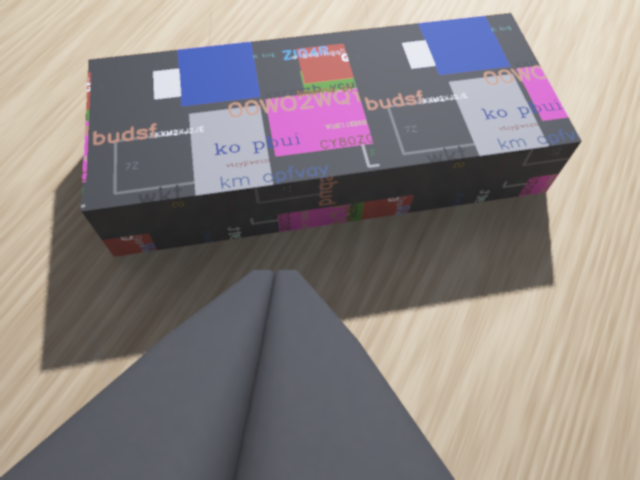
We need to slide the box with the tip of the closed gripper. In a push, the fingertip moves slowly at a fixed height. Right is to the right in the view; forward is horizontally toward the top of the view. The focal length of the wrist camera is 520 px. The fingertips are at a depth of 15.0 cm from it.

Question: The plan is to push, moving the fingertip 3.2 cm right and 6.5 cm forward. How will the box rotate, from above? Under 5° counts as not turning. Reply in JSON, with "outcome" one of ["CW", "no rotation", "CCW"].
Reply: {"outcome": "CCW"}

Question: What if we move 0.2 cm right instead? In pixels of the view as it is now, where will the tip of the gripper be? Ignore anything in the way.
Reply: (283, 283)

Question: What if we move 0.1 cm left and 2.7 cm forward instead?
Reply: (276, 206)

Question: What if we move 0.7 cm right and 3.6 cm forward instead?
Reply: (301, 181)

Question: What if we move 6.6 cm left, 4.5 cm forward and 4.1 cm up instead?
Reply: (19, 57)
